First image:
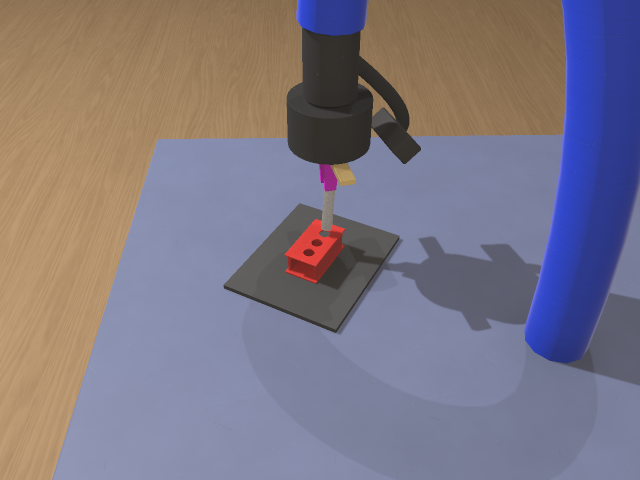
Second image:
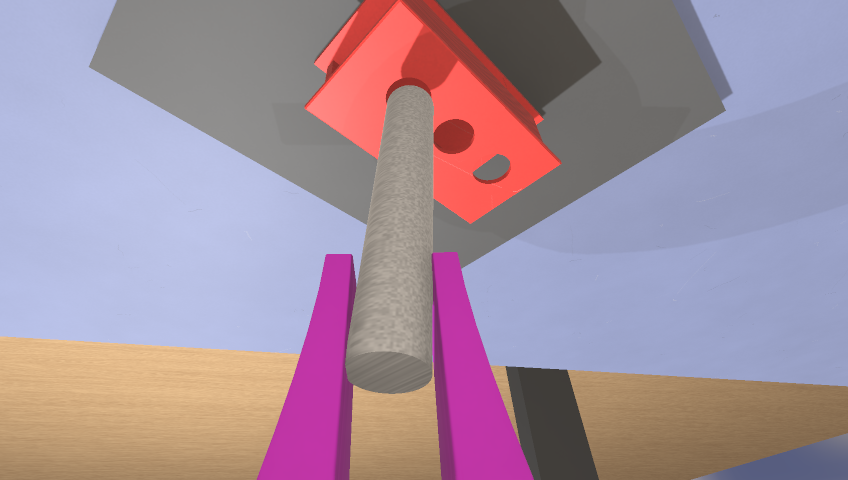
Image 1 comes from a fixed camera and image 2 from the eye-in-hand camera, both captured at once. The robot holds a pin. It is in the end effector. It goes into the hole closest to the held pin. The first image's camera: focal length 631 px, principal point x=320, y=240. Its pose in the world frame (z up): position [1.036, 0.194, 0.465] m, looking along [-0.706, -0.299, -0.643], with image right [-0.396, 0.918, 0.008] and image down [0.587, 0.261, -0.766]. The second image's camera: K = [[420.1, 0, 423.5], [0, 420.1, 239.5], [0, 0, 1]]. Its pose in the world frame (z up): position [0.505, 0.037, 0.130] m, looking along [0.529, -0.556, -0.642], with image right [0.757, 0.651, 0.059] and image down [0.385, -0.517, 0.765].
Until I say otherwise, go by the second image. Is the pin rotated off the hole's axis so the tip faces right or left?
right
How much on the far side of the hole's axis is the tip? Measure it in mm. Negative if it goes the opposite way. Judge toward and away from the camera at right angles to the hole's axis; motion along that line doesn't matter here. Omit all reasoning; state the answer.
-2.0
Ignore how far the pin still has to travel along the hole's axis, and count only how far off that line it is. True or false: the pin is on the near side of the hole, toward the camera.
True
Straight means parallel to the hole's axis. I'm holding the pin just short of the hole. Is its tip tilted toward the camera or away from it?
Away from the camera.
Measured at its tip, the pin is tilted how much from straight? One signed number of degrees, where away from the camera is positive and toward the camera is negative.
+5°
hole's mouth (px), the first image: x=324, y=233
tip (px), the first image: x=326, y=228
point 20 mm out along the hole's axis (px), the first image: x=324, y=218
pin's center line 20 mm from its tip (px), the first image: x=327, y=212
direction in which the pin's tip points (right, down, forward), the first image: [-0.06, 0.82, 0.56]
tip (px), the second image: x=410, y=107
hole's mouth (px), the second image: x=408, y=99
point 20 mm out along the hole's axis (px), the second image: x=411, y=146
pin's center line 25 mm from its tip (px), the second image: x=405, y=167
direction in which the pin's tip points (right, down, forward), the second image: [0.02, -0.71, 0.70]
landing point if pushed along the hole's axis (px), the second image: x=409, y=92
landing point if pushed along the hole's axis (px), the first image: x=326, y=233
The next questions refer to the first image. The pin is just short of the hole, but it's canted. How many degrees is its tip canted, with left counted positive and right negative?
+3°
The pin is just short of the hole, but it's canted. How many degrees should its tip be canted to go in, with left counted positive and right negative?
-3°
